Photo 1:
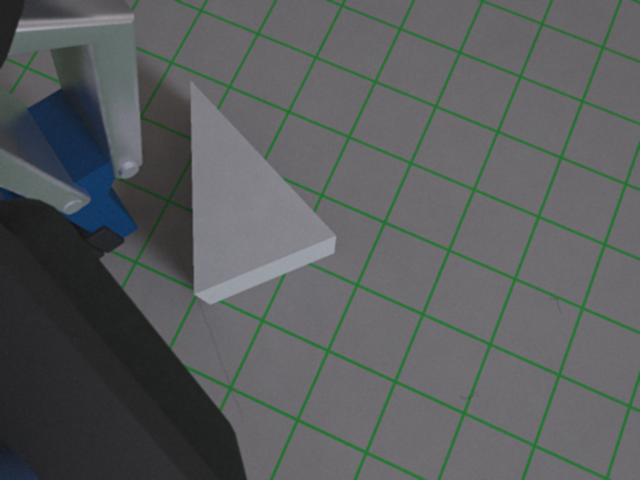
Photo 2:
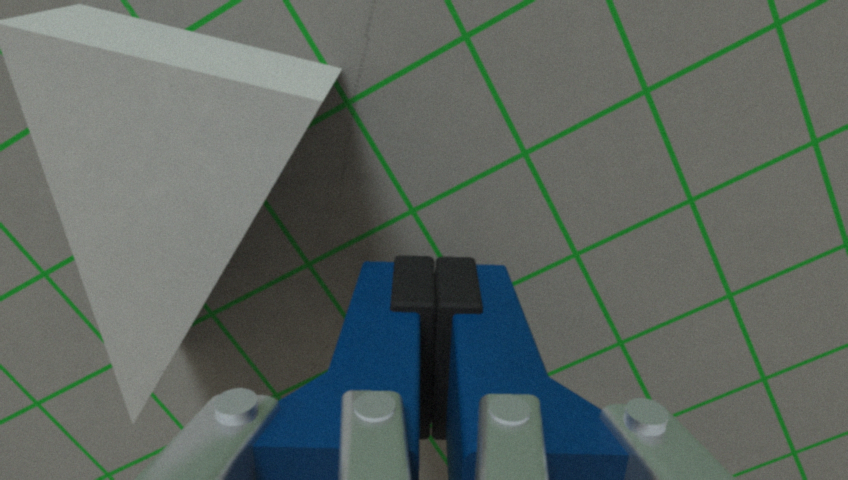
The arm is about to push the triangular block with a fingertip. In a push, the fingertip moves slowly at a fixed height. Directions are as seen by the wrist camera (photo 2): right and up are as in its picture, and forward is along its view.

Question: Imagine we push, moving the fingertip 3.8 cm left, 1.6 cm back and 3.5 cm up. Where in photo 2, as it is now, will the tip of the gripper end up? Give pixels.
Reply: (181, 98)

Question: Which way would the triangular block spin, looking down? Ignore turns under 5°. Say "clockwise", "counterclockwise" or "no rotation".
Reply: counterclockwise
